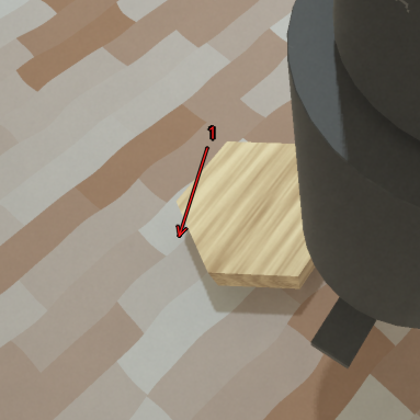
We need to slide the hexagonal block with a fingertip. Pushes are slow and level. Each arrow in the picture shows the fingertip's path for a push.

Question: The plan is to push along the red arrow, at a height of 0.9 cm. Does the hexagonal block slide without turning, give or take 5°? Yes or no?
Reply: No
